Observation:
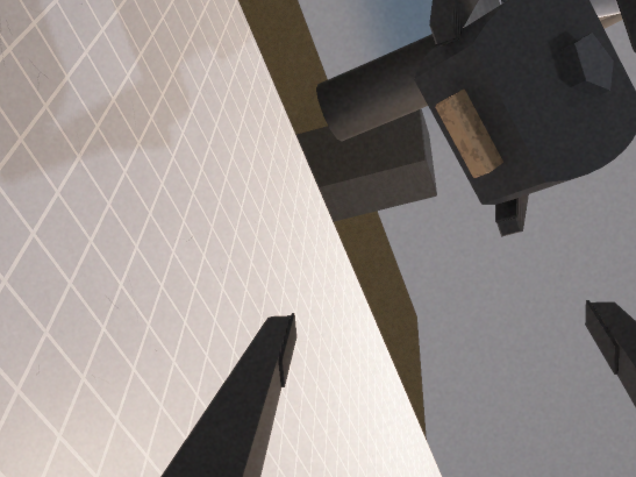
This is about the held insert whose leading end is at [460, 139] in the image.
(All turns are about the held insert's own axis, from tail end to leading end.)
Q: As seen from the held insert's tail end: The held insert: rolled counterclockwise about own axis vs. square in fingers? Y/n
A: no
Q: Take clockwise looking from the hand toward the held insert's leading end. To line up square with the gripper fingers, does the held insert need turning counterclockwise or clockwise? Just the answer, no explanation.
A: counterclockwise
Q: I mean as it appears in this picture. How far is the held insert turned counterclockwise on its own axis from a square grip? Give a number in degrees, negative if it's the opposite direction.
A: 13
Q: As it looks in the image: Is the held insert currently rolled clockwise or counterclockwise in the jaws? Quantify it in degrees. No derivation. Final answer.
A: 13 degrees counterclockwise
